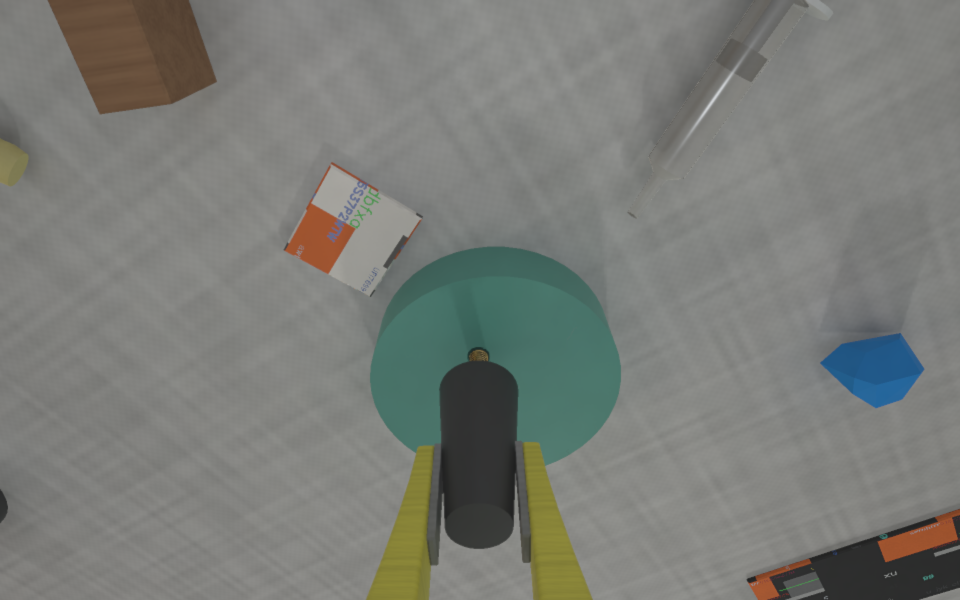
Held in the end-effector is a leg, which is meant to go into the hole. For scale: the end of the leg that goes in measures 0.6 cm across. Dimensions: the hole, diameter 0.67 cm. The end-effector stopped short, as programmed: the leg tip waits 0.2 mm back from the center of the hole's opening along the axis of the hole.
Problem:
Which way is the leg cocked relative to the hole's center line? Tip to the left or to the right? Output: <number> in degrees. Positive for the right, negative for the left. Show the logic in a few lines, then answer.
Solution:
Tip at (478, 356)
50 mm back along its center line: (479, 481)
If it were straight, that would be at (479, 481)
The difference has a component of 0.1 px to the left
At about 4.19 px/mm, that's 0.1 / 4.19 = 0.0 mm
Its back end leans asin(0.0 / 50) = 0° that way
Answer: 0
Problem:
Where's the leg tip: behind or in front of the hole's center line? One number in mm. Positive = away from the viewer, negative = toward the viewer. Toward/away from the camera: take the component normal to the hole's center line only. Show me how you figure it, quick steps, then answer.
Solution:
Tip at (478, 356), hole at (478, 356)
Gap along the axis ≈ 0.2 mm
Pushed straight in, it lands at (478, 356)
Its miss has a component of 0.1 px away from the viewer
Scale that way ≈ 2.6 px/mm
Offset = 0.1 / 2.6 = 0.0 mm
Answer: 0.0
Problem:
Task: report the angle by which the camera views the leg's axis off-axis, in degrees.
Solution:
36 degrees
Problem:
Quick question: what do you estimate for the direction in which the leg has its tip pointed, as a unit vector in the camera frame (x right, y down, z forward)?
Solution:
[0.00, -0.51, 0.86]
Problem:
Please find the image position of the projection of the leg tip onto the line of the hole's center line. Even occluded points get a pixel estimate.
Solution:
(478, 356)
